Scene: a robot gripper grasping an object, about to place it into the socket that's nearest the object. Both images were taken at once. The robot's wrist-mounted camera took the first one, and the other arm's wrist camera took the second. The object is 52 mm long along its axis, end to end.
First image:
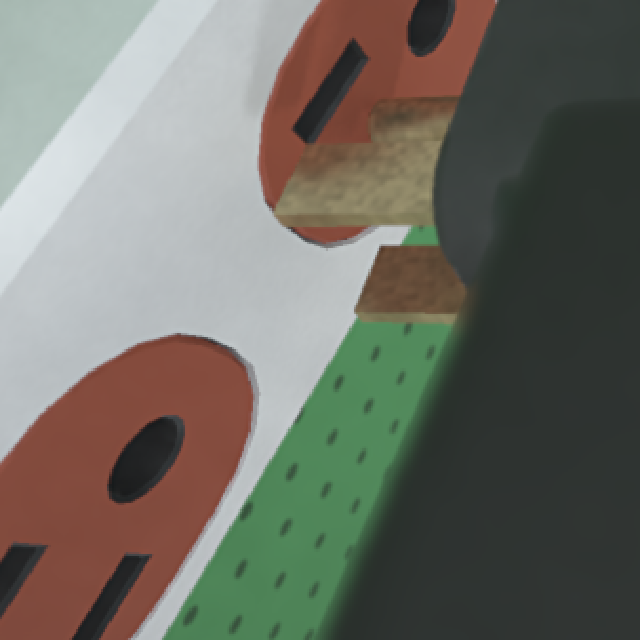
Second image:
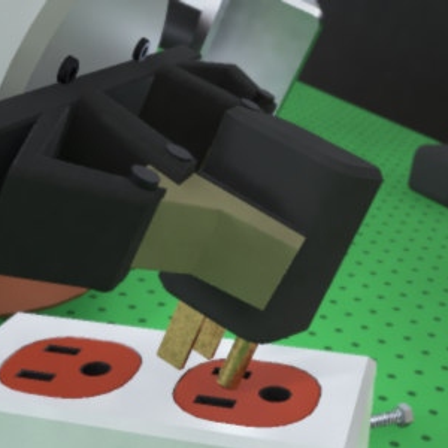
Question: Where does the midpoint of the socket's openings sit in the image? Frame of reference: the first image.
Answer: (395, 75)
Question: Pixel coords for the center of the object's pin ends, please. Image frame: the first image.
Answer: (354, 183)
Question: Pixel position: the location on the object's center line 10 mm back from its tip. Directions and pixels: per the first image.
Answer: (470, 181)
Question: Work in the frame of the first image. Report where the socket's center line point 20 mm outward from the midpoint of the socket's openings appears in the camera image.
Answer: (605, 165)
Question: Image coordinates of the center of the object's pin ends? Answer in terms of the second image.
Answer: (203, 370)
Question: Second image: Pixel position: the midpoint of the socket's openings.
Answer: (247, 390)
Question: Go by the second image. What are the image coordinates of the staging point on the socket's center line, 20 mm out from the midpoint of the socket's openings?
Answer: (249, 301)
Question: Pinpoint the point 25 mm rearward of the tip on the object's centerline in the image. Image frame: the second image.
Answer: (252, 265)
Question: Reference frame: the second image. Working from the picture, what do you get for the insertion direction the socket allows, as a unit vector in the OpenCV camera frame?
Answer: [-0.01, 0.89, 0.46]
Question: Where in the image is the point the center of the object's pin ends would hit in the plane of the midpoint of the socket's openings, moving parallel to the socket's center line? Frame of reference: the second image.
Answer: (203, 381)
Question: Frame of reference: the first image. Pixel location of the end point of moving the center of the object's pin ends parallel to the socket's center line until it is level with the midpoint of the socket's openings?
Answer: (327, 170)
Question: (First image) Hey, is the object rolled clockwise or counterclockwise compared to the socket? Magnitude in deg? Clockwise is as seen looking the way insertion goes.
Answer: 15° clockwise
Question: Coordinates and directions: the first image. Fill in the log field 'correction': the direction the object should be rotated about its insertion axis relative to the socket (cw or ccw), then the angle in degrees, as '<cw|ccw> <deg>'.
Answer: ccw 15
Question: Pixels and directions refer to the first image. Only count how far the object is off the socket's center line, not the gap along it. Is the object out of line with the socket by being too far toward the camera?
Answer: Yes
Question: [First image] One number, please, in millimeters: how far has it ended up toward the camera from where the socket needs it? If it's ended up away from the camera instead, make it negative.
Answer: +3.0 mm
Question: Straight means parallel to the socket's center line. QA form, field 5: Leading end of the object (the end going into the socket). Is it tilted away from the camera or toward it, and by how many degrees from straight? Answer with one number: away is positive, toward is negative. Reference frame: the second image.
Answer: -4°
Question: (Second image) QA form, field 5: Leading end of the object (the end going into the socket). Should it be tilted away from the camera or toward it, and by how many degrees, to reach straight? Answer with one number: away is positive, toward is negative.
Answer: 4°
